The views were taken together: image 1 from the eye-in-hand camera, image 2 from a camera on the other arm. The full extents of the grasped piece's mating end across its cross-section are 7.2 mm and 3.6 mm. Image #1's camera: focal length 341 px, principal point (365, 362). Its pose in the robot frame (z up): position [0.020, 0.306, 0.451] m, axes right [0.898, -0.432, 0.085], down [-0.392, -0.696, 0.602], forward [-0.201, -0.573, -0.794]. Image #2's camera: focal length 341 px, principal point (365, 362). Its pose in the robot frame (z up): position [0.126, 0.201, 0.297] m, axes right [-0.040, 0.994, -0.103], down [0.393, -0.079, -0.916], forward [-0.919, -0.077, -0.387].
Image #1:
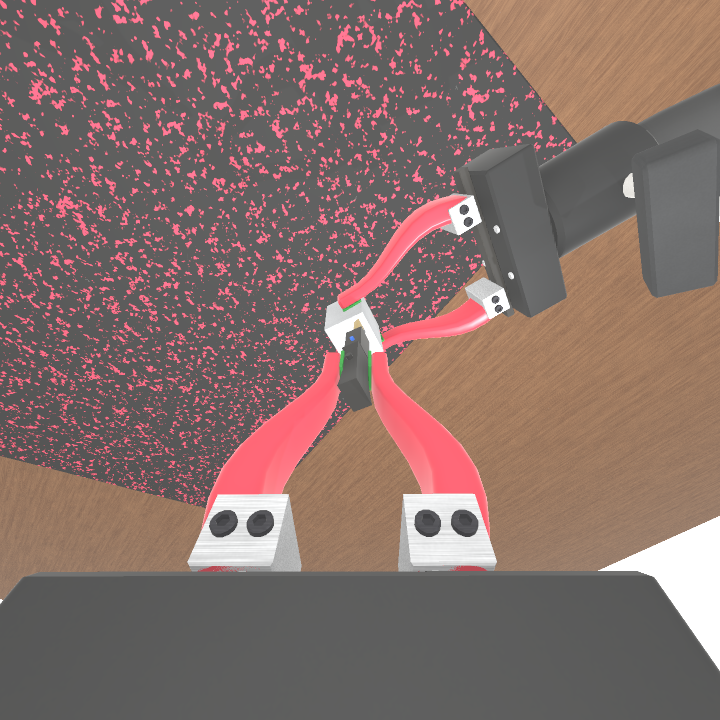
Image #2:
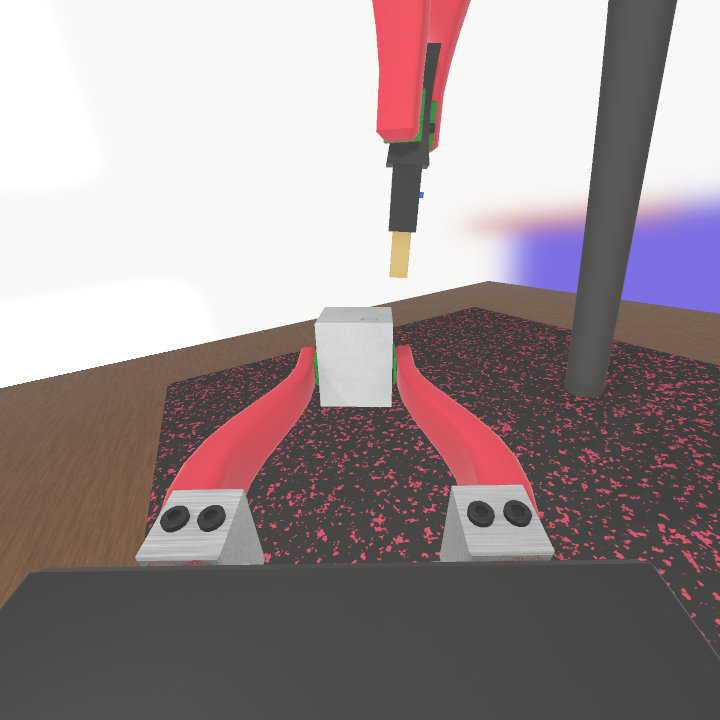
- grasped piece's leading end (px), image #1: (358, 324)
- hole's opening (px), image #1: (360, 328)
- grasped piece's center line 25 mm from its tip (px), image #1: (357, 343)
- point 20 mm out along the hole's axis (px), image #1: (361, 343)
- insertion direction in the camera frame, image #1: [-0.05, -0.53, 0.84]
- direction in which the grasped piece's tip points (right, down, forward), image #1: [0.00, -0.50, 0.86]
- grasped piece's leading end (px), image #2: (398, 277)
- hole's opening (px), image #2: (369, 318)
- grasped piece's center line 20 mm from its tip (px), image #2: (402, 224)
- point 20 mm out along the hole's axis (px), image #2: (369, 272)
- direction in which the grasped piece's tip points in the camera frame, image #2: [-0.05, 0.93, 0.37]
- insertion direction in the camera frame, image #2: [0.01, 0.92, 0.40]
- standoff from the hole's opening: 1.86 cm
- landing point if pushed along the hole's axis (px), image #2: (397, 321)
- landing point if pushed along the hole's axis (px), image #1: (357, 311)

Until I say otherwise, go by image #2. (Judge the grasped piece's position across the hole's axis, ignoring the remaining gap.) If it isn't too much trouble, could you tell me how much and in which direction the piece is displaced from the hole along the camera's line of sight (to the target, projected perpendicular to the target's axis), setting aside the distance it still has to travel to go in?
3.6 mm toward the camera

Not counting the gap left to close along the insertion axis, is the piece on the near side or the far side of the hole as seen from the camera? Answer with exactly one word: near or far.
near

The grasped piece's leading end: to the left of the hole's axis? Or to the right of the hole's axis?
right

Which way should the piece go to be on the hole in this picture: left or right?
left

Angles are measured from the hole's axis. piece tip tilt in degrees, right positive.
-3.3

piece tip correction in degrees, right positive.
3.3

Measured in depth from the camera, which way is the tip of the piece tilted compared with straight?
Toward the camera

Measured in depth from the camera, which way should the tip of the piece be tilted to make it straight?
Away from the camera

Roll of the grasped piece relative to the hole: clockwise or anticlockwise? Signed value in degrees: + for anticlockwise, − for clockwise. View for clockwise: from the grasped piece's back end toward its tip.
-0.7

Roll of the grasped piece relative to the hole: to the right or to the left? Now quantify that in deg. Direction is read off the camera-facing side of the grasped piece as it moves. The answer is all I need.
left, 0.7°
